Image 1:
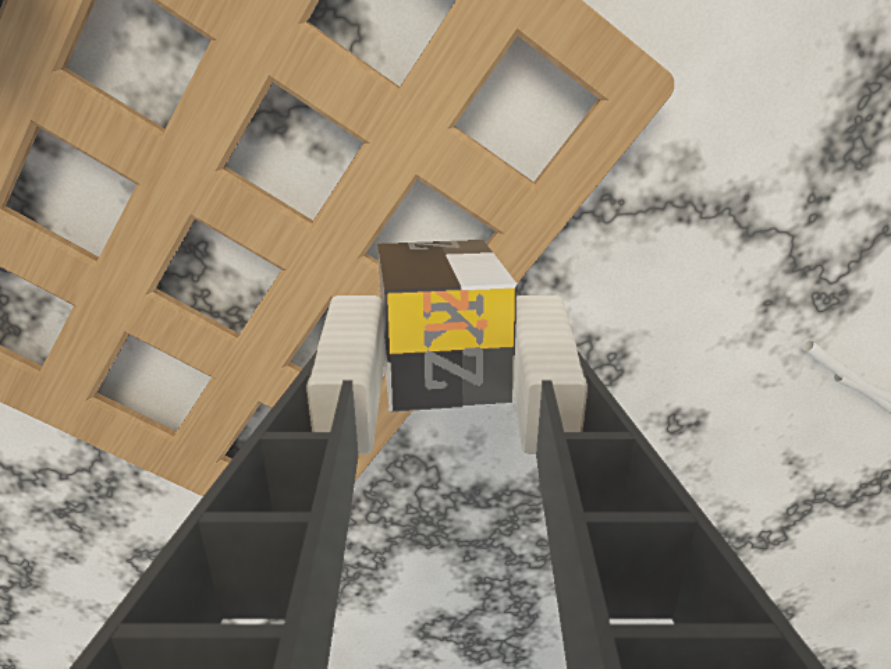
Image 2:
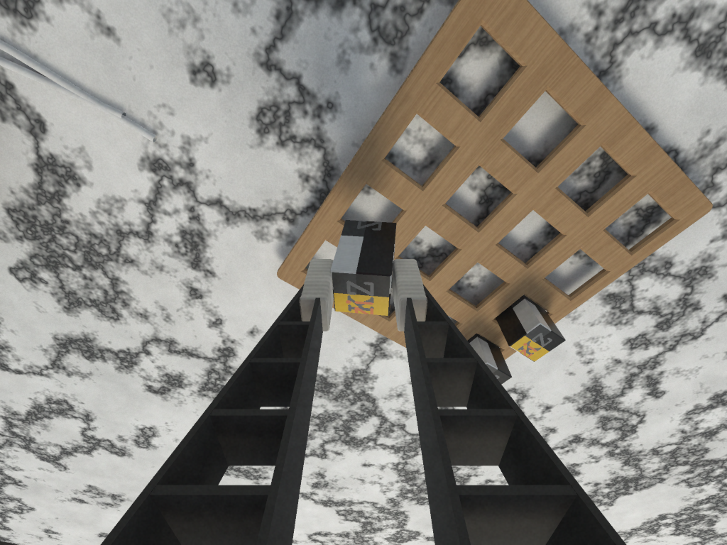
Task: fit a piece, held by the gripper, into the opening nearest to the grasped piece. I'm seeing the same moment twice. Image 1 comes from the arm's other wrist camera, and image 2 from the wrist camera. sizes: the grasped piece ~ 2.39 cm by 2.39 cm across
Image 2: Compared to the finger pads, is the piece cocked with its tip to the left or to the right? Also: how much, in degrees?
right, 7 deg
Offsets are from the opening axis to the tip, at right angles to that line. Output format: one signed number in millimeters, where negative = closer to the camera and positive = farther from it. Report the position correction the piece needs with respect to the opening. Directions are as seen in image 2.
-1
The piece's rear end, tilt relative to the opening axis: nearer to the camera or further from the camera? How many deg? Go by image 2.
further, 9 deg
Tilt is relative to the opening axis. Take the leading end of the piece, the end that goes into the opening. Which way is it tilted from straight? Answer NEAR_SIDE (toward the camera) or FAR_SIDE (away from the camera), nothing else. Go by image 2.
NEAR_SIDE
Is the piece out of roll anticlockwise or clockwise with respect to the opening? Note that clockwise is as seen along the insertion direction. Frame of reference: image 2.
anticlockwise
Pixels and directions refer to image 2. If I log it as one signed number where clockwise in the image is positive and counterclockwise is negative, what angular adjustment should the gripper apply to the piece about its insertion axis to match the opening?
35°
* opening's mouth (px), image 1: x=430, y=246
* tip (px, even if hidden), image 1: x=431, y=291
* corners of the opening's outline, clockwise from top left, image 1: x=417, y=180, x=498, y=234, x=442, y=306, x=363, y=257
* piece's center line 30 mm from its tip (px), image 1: x=447, y=336
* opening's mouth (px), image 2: x=371, y=215
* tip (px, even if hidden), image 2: x=370, y=241
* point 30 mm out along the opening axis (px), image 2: x=371, y=240
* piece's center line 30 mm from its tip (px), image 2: x=363, y=283
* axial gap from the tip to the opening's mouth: 30 mm
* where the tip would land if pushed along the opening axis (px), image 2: x=371, y=217
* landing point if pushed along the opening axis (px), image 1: x=430, y=243
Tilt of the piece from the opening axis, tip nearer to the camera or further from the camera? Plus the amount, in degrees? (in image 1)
further, 9 deg
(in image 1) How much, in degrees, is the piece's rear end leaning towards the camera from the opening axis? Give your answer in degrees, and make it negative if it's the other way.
9
